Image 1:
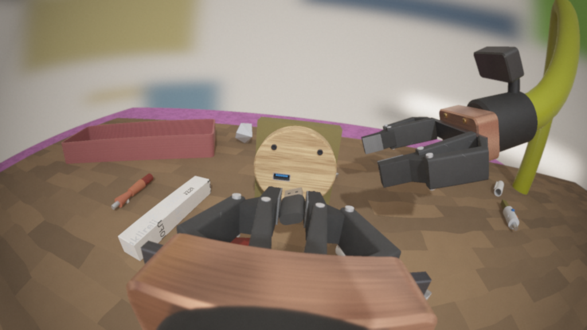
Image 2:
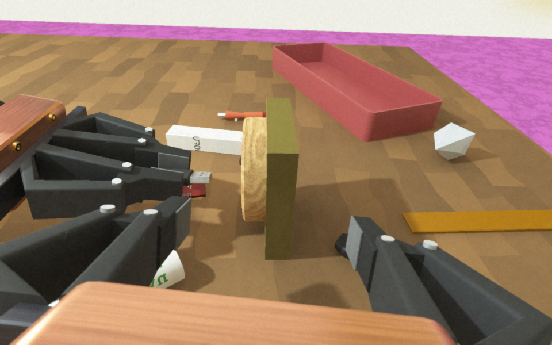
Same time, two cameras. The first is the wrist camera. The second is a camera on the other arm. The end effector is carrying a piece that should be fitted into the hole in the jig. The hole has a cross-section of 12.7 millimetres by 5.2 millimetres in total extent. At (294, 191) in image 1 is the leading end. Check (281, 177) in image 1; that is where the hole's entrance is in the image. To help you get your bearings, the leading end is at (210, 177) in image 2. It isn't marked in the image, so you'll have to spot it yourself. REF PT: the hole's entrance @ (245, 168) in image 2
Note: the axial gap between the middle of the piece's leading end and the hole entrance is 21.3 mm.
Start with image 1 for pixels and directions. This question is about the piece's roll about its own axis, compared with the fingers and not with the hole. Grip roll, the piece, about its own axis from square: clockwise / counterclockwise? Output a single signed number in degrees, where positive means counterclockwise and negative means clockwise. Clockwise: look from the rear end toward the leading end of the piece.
21
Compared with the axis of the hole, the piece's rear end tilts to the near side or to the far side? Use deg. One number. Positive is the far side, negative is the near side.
0
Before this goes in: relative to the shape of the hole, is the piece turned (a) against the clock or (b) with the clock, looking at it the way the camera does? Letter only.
a
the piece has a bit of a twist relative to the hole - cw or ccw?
ccw
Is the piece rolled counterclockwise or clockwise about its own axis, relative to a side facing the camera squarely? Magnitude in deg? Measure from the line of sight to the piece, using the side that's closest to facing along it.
21 deg counterclockwise
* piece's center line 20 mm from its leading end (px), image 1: (292, 207)
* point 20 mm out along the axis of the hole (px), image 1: (278, 189)
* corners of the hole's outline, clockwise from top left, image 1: (273, 173), (289, 175), (289, 180), (273, 179)
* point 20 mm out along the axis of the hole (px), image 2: (215, 168)
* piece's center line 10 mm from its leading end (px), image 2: (195, 177)
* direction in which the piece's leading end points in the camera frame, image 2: [1.00, 0.01, 0.04]
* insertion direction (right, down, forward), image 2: [1.00, 0.01, 0.04]
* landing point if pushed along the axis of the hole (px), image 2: (244, 177)
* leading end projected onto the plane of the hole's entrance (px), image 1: (295, 177)
